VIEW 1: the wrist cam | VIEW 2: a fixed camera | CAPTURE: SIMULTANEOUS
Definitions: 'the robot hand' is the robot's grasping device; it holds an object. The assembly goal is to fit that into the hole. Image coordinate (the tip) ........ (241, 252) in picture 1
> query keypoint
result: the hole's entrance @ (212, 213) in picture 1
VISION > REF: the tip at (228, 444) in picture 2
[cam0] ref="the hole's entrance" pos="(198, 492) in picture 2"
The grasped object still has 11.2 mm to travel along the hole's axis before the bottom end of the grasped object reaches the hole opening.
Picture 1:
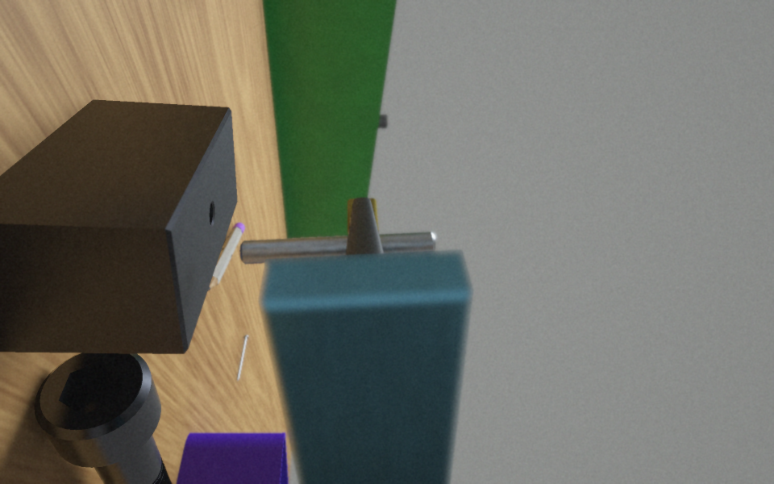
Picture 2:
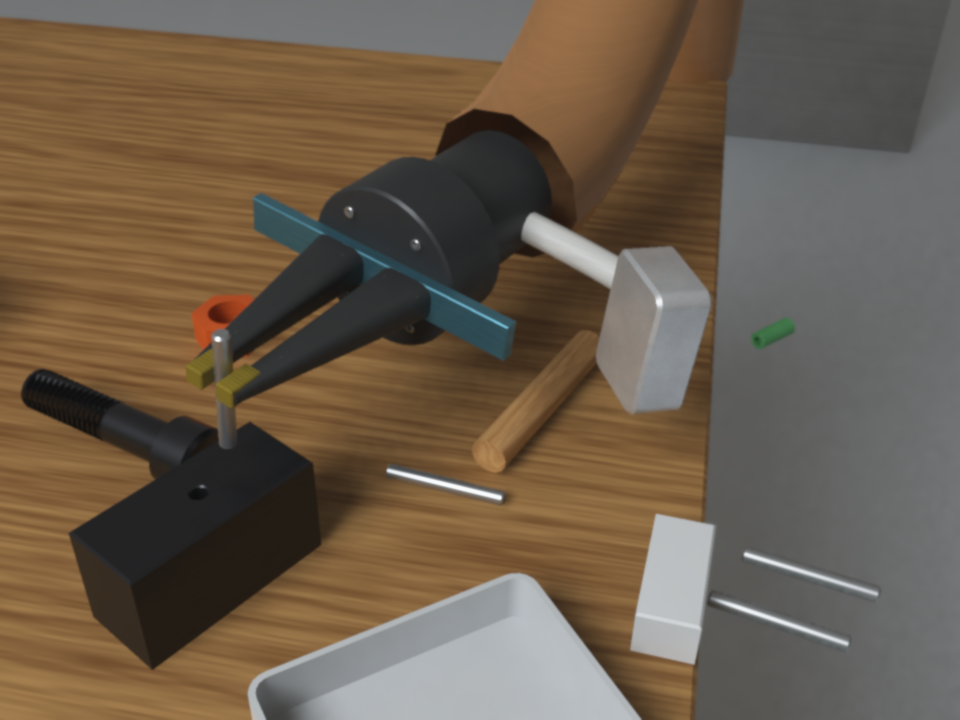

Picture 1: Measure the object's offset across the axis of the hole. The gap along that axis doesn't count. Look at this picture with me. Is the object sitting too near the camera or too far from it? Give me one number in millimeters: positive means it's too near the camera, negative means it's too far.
+14 mm
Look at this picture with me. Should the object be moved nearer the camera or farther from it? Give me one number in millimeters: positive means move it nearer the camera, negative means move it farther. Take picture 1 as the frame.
-14 mm
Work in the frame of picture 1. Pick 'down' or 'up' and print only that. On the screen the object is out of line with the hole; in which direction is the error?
down
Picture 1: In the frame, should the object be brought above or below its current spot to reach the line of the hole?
Above
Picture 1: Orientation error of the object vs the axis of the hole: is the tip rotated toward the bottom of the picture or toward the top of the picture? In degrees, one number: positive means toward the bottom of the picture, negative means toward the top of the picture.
+5
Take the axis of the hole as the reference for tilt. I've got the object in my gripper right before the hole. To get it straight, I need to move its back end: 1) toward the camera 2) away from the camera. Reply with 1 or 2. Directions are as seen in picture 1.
2
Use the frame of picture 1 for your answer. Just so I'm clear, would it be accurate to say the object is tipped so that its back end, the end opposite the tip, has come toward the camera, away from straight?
Yes
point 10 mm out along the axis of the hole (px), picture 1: (245, 215)
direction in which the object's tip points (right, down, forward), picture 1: [-1.00, 0.05, -0.03]
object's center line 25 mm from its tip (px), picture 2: (225, 395)
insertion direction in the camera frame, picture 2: [-0.01, 0.80, 0.60]
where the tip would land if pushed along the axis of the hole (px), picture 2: (231, 466)
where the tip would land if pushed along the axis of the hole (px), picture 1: (200, 251)
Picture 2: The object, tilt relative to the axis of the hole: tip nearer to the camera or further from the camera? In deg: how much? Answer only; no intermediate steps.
5° further
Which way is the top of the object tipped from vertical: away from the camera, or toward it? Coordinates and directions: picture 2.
toward
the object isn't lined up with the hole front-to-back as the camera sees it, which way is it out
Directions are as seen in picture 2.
back, away from the camera
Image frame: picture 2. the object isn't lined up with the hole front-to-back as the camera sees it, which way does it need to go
forward, toward the camera
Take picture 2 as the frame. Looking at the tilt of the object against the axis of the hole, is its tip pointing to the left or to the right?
left
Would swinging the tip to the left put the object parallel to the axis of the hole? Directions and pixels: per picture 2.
no
